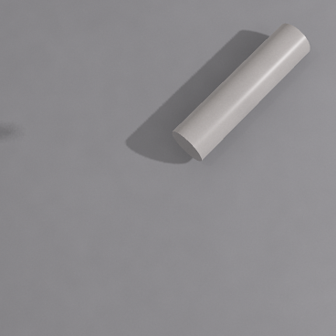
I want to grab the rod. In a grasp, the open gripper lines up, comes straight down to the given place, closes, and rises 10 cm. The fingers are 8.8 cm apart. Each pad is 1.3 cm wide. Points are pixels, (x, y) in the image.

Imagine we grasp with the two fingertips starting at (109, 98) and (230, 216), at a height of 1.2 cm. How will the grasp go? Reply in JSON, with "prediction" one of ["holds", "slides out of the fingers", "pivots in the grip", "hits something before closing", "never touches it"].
{"prediction": "never touches it"}
